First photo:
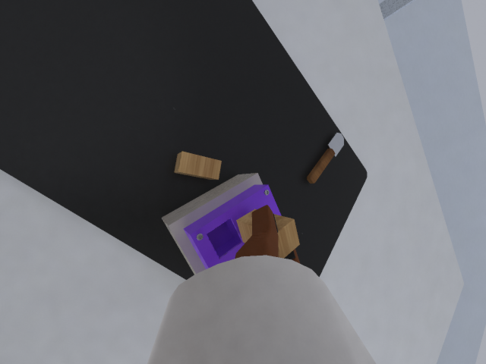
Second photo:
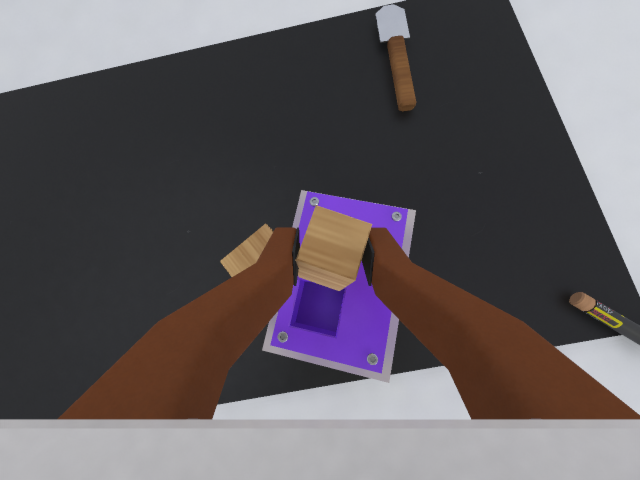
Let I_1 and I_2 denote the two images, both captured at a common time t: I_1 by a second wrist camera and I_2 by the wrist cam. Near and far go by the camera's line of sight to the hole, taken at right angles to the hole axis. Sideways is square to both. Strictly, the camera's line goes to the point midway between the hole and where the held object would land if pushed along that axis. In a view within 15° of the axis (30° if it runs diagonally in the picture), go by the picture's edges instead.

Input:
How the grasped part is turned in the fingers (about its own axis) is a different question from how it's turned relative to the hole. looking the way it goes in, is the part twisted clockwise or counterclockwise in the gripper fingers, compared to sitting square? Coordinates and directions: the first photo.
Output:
clockwise
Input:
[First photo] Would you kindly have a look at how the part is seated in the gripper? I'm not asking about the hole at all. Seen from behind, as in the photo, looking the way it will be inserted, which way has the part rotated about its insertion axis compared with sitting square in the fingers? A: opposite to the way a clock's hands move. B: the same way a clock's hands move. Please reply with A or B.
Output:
B
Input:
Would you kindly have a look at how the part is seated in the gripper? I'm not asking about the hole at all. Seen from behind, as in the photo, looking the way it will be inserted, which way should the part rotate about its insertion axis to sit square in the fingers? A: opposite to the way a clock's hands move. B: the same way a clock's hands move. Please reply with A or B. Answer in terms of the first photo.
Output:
A
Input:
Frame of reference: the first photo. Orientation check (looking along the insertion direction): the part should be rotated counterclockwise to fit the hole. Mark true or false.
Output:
True
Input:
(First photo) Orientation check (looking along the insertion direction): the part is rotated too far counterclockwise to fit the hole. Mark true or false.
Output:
False
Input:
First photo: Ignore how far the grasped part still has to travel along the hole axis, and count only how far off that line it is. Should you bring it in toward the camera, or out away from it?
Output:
In toward the camera
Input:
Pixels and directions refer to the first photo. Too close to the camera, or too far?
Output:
Too far.
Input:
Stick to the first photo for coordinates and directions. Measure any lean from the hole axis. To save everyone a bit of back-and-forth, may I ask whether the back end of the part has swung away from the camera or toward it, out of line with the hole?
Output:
Away
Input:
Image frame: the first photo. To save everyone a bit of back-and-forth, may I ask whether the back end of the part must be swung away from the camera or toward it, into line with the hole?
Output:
Toward
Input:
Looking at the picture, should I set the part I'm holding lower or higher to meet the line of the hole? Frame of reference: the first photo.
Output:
lower
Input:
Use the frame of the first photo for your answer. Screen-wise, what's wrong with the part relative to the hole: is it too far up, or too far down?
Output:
It's too far up on the screen.
